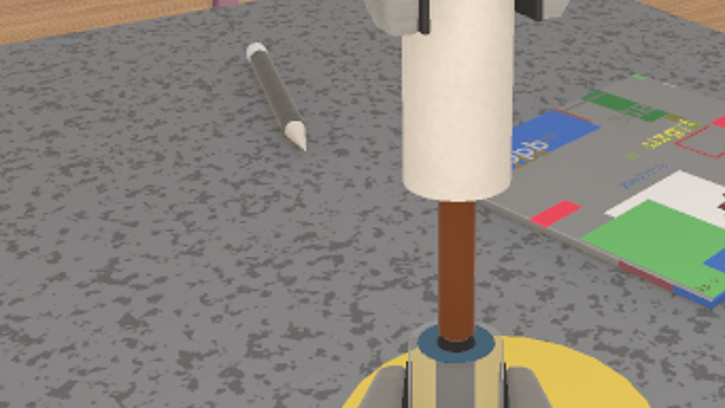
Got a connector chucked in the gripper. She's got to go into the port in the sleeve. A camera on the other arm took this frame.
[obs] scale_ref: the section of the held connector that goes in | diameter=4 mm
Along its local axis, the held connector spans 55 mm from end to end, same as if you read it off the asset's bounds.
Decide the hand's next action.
It's lined up and straight, so push it straight in.
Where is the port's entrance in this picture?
(456, 342)
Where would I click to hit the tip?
(456, 335)
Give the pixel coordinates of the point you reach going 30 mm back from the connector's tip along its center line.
(457, 66)
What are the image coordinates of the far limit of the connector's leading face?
(456, 328)
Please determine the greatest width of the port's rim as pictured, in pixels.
39 px
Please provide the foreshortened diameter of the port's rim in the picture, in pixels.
21 px
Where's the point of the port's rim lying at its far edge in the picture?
(456, 331)
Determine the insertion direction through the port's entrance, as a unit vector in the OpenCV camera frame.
[-0.01, 0.95, 0.31]
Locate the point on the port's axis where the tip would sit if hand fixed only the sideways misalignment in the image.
(456, 335)
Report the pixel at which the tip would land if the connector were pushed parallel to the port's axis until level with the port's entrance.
(456, 342)
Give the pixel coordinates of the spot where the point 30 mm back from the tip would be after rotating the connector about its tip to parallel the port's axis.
(458, 66)
